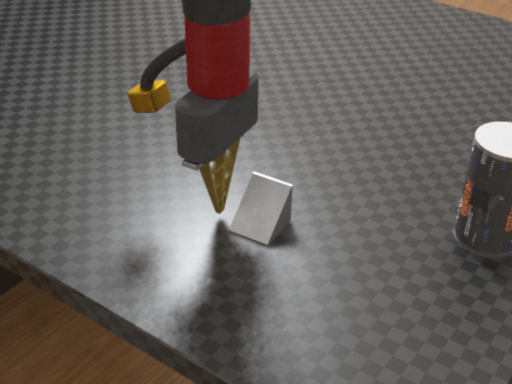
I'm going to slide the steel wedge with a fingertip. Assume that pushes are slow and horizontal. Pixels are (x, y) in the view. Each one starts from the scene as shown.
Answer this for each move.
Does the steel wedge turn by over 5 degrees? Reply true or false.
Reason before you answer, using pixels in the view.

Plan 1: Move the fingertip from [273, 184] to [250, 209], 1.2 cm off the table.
Center of mass: [263, 210]
Looking along the push, its line passes 1.6 cm right of the center of mass.
Pushing on the right turns it counterclockwise.
Answer: true

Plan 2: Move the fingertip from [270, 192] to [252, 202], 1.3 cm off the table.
Center of mass: [263, 210]
Looking along the push, its line passes 2.2 cm right of the center of mass.
Pushing on the right turns it counterclockwise.
Answer: true
